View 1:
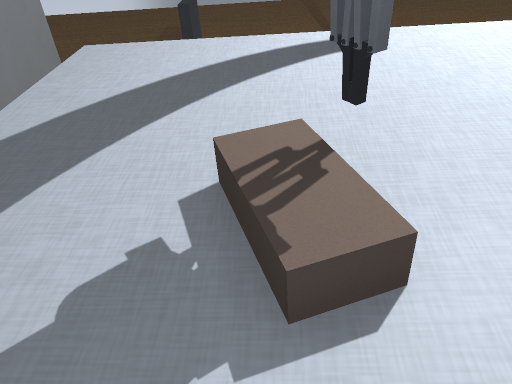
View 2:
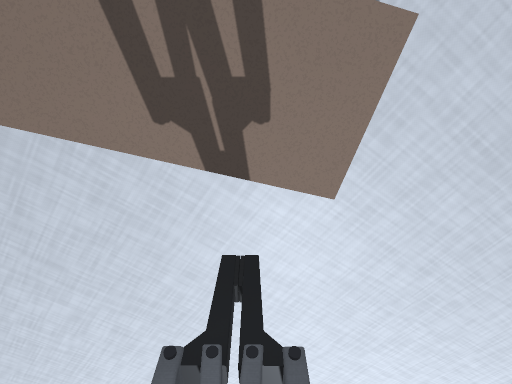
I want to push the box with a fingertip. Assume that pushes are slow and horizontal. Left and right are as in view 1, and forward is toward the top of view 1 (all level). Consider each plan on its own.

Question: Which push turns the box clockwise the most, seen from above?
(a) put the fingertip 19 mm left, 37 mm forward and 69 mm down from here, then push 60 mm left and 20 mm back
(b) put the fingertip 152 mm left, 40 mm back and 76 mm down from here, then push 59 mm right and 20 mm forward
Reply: (b)

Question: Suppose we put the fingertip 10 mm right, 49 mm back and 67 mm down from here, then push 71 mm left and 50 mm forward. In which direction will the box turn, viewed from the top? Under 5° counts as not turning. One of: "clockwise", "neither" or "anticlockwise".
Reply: anticlockwise

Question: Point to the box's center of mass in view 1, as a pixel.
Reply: (296, 200)

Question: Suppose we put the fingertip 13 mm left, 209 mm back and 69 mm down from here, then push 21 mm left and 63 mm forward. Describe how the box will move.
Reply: It slides along with almost no turn.

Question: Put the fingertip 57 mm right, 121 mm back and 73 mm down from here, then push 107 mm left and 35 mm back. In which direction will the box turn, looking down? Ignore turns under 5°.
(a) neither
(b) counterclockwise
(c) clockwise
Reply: c

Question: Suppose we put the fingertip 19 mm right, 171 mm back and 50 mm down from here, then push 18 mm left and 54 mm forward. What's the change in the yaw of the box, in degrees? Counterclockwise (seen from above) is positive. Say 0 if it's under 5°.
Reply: 10

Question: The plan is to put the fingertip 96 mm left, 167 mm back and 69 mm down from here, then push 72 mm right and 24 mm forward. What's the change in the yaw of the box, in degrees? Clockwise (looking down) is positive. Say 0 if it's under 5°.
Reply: -28

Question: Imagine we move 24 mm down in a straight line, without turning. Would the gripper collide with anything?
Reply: No.

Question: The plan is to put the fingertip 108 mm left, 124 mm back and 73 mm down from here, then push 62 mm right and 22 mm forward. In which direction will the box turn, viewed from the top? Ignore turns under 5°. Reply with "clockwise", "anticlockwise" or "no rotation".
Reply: anticlockwise

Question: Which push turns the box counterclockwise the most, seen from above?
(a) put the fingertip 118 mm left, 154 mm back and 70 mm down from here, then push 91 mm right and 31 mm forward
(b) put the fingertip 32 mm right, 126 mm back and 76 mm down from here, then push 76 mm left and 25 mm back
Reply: (a)

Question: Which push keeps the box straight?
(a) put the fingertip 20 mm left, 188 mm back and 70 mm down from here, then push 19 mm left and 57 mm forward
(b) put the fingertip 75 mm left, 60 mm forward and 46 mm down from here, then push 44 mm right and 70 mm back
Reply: (a)
